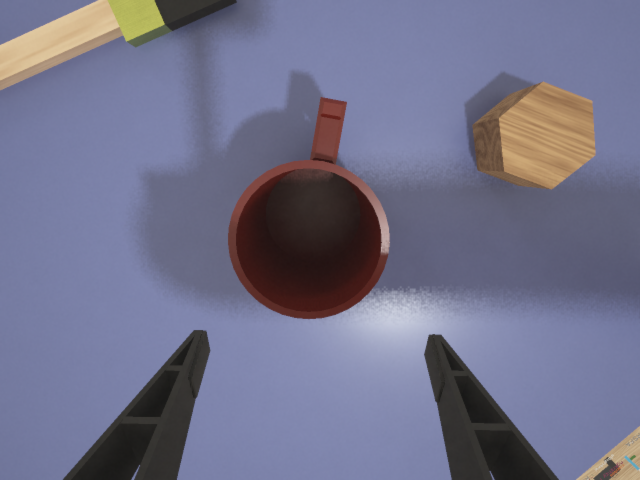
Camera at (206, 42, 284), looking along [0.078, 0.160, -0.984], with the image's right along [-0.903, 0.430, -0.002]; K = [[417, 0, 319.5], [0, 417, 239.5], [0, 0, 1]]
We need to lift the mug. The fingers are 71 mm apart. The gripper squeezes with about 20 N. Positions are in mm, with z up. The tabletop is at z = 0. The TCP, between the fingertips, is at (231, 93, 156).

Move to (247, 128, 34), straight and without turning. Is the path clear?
Yes.

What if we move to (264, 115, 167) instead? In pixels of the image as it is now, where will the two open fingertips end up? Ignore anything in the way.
(138, 453) and (363, 457)

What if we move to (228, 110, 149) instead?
(245, 366) and (448, 370)
